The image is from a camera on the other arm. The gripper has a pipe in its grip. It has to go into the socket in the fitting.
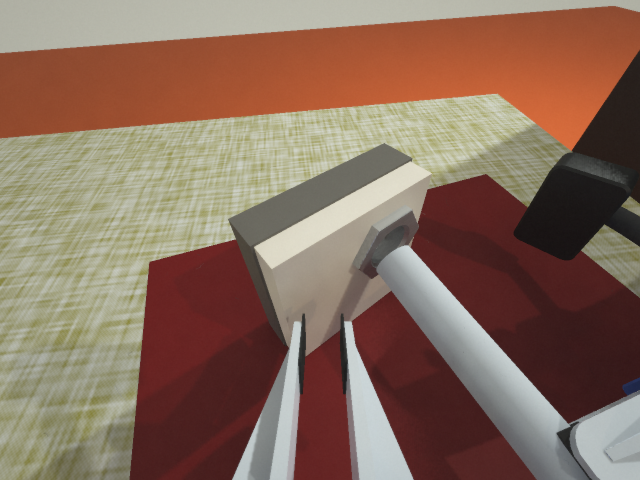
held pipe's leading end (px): (393, 259)
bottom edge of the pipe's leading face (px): (377, 272)
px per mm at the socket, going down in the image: 1.8
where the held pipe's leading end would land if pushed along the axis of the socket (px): (382, 250)
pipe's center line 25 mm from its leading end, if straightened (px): (430, 290)
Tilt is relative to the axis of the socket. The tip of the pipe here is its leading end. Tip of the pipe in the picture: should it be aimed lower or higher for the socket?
lower
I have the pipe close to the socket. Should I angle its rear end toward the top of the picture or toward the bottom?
Top
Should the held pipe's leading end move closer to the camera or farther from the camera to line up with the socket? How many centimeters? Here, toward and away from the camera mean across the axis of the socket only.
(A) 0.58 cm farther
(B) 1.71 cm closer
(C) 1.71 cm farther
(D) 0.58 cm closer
A
